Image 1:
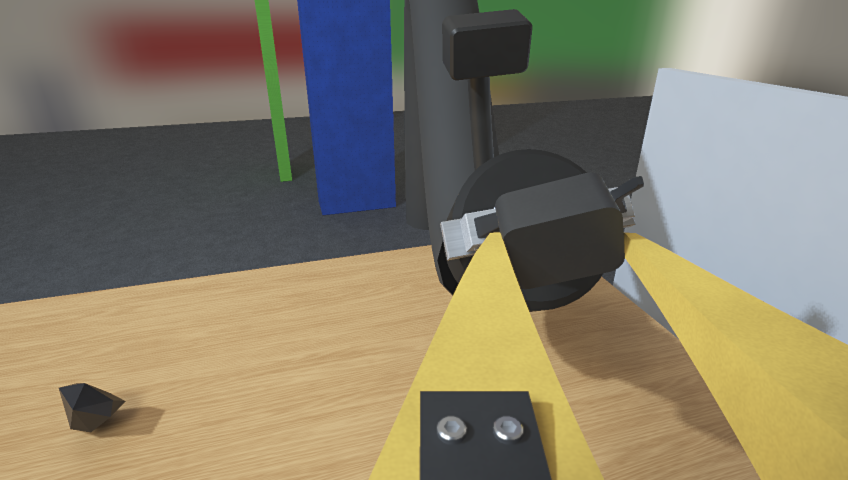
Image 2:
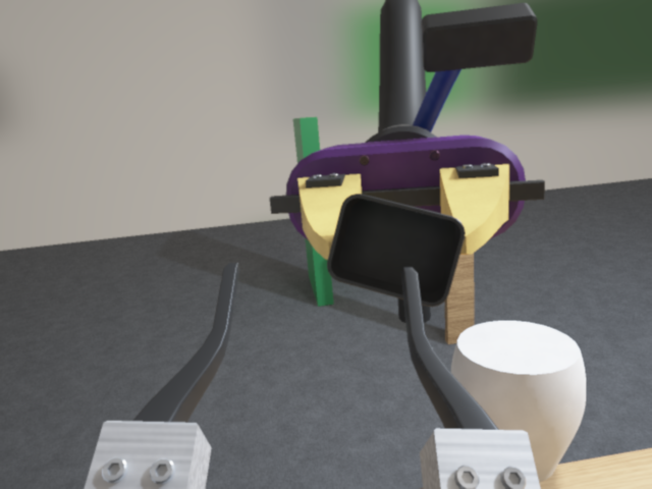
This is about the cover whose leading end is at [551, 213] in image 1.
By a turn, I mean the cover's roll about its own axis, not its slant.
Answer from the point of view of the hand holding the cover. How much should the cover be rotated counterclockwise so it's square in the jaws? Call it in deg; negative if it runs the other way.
-17
